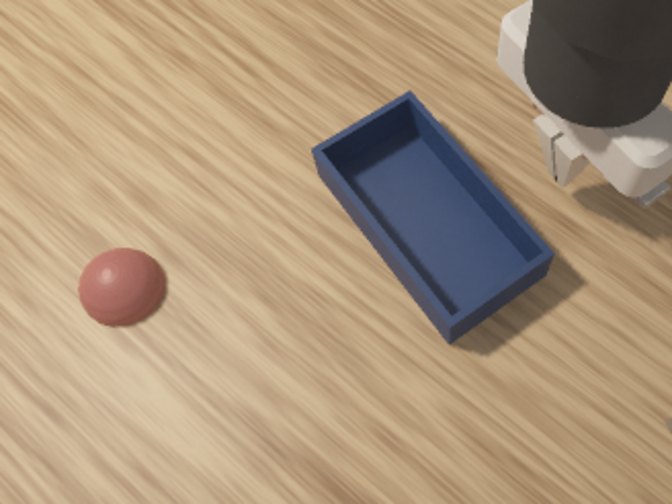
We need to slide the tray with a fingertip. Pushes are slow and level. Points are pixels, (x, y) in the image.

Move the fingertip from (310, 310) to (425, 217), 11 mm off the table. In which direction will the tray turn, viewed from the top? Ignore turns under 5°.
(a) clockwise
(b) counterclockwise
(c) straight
c
